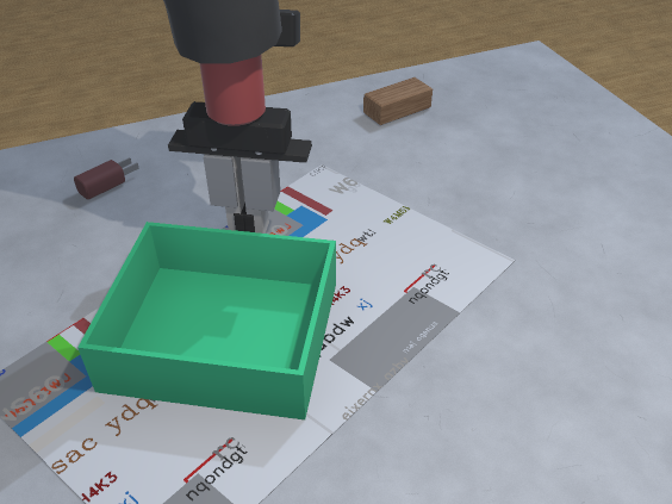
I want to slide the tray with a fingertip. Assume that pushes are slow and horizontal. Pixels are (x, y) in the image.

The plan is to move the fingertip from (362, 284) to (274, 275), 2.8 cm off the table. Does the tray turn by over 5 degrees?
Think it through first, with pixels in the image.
In the image, it goes mostly left.
The center of mass is at (221, 320). Projected to the push's height, it's at (219, 309).
The push's line passes above the center of mass.
Pushing left, above the center of mass, turns it counterclockwise.
Answer: Yes.
